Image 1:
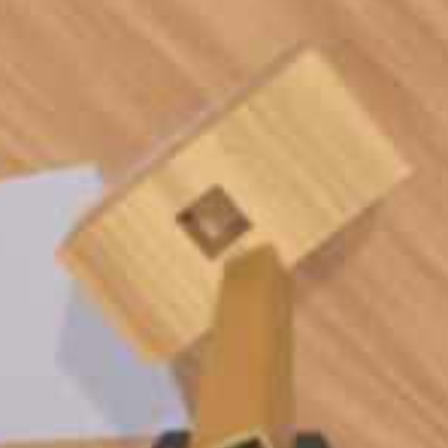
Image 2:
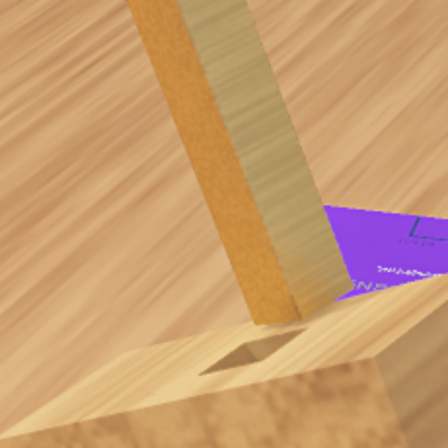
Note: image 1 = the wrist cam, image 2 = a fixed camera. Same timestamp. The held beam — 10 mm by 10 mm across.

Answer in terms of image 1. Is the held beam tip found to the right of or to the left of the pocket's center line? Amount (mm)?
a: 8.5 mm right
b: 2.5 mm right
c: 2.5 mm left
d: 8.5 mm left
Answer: a

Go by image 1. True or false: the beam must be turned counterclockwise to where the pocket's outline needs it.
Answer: True

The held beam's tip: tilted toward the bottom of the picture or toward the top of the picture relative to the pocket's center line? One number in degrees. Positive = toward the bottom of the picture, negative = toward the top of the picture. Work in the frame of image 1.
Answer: 0.2

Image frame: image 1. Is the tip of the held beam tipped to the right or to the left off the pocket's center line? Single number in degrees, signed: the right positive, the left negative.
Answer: 1.6

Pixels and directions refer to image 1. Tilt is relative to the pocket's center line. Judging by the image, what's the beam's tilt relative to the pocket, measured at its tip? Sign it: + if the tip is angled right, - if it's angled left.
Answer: 1.6°

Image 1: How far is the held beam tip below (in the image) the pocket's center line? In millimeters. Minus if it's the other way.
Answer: 9.8

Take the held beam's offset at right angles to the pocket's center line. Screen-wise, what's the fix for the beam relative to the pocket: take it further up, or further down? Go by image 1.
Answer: Take it further up on the screen.
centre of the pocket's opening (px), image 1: x=213, y=222
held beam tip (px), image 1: x=258, y=274
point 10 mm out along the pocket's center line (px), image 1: x=212, y=233
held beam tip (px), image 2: x=304, y=306
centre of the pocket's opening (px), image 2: x=253, y=351
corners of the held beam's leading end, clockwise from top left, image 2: x=252, y=326, x=306, y=293, x=356, y=287, x=302, y=320
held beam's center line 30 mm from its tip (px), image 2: x=216, y=78
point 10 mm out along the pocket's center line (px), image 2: x=222, y=275
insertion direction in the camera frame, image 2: [0.37, 0.87, 0.33]
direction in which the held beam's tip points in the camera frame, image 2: [0.37, 0.86, 0.36]
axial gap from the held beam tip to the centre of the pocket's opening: 0.8 mm
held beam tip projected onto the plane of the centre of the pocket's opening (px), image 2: x=306, y=312
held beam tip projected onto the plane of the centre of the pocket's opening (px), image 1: x=258, y=273

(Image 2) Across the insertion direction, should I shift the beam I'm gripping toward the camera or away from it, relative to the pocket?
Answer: I should shift it toward the camera.

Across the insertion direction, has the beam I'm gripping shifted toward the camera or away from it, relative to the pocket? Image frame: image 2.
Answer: It has shifted away from the camera.
